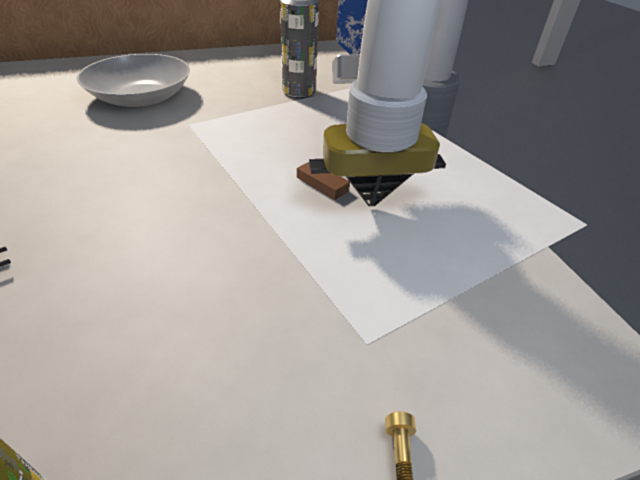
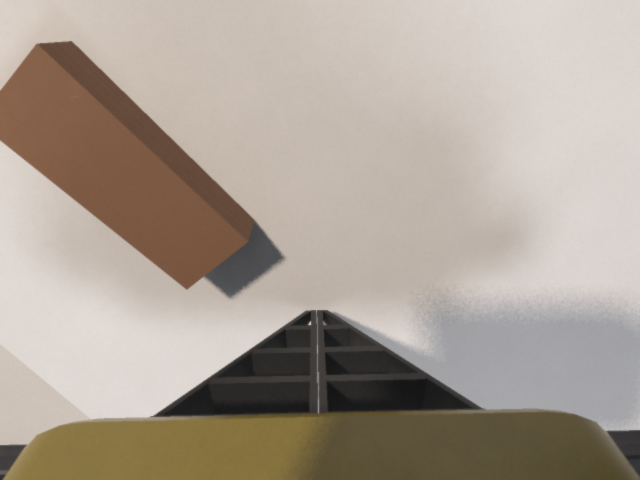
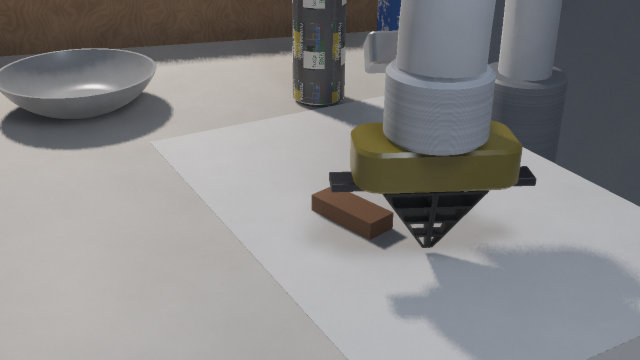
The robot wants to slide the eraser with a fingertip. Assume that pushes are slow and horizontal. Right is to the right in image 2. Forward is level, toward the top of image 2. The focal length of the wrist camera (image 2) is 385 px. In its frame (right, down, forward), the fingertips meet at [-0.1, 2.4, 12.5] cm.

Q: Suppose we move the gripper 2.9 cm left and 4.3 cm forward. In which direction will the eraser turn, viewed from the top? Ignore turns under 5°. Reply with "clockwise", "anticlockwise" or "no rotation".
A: anticlockwise
